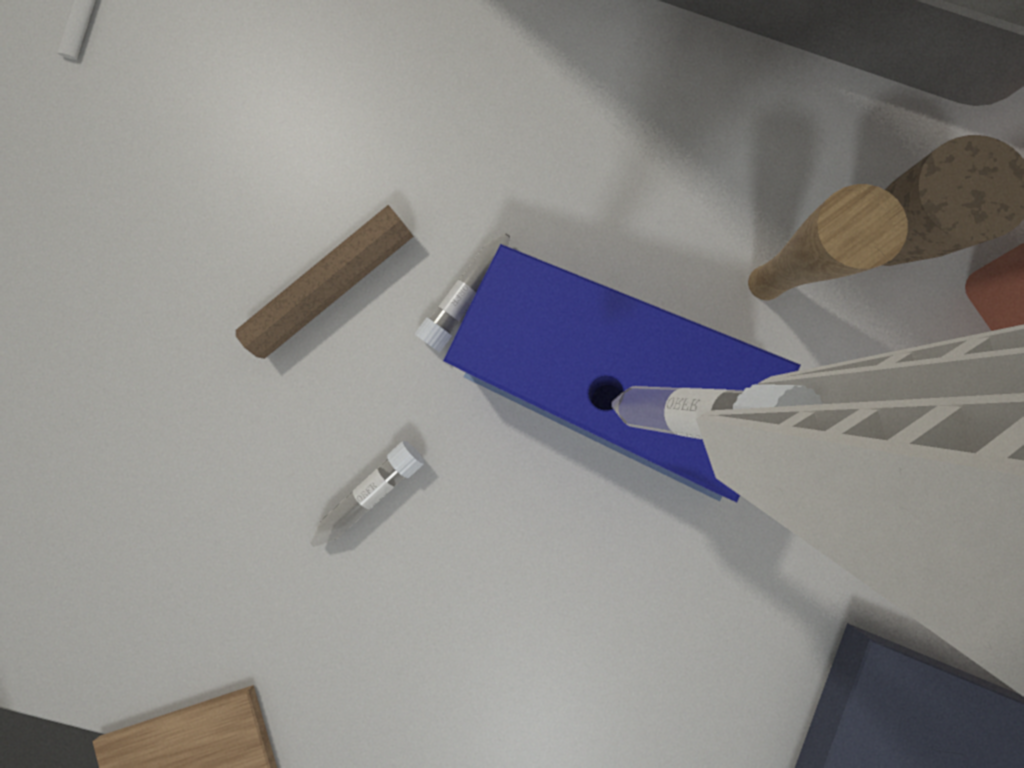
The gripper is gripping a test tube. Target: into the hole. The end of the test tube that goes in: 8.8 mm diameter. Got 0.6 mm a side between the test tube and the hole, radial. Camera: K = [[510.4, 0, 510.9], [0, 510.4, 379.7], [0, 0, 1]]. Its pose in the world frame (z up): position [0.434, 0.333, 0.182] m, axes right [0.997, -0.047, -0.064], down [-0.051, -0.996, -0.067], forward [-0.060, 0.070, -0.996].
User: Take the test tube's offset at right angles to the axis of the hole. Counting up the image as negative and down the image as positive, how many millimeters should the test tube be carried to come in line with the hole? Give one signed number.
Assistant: -5.7 mm
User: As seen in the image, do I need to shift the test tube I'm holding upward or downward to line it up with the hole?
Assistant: upward
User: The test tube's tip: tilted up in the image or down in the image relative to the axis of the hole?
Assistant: Up
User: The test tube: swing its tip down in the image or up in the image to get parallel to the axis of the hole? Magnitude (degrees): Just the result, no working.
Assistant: Down, 8°
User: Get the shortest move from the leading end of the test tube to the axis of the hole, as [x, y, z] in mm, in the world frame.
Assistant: [-2.5, 5.7, -0.8]
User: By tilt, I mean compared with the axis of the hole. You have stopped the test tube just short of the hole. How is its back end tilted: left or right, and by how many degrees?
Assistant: Right, 32°
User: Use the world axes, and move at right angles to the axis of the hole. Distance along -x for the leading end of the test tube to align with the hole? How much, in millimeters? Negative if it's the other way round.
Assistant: 2.5
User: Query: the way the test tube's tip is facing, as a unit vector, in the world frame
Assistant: [-0.40, 0.10, -0.91]
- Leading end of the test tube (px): [615, 404]
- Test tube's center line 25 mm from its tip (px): [690, 412]
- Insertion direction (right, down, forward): [0.20, 0.13, 0.97]
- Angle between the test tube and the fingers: 0°
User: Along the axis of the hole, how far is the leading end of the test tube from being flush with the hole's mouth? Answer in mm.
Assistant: Unclear when looking along the axis: roughly 16 to 32 mm. A look from the side would settle it.
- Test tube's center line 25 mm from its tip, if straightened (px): [615, 392]
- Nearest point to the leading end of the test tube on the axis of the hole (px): [603, 380]
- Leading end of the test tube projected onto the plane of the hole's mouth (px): [616, 412]
